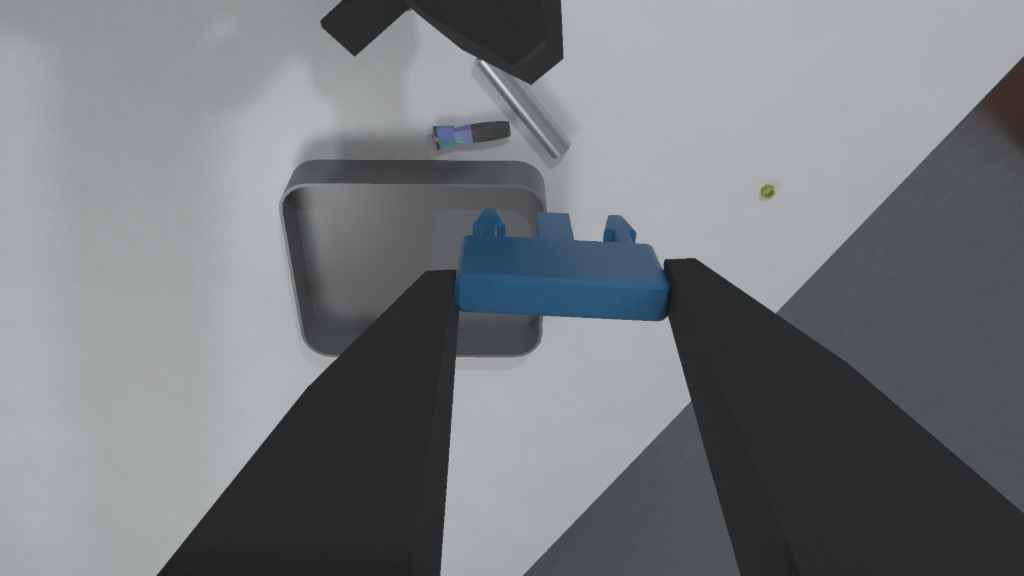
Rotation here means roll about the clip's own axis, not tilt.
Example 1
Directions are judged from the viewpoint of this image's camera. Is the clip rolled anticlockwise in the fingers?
no
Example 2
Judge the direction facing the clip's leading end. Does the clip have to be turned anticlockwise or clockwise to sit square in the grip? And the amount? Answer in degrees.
6° clockwise
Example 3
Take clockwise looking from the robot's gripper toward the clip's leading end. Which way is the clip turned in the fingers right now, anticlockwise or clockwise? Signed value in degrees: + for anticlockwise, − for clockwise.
-6
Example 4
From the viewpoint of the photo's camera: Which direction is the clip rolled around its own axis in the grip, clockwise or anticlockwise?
clockwise
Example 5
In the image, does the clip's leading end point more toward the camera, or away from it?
away
